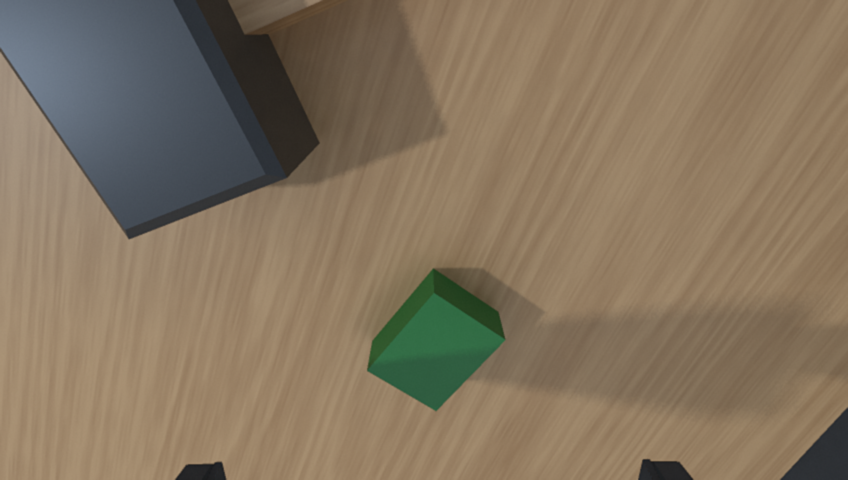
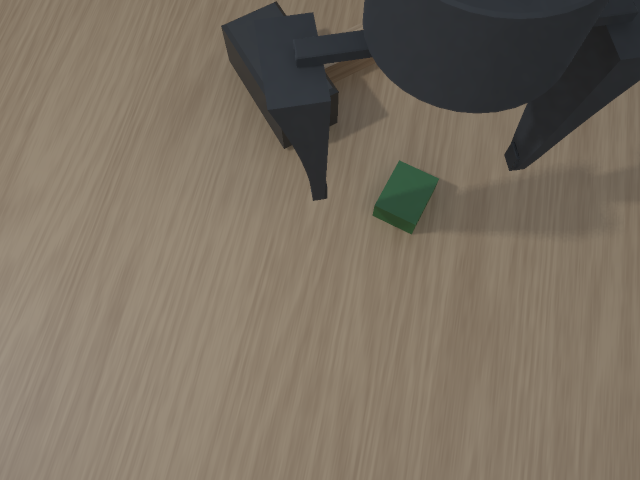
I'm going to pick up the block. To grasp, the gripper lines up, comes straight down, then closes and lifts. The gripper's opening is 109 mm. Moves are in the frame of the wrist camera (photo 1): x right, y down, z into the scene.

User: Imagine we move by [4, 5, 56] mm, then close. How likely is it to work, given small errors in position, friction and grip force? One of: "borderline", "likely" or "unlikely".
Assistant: unlikely

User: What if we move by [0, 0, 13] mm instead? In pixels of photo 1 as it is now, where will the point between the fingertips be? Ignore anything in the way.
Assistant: [430, 454]

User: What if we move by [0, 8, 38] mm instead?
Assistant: [429, 444]
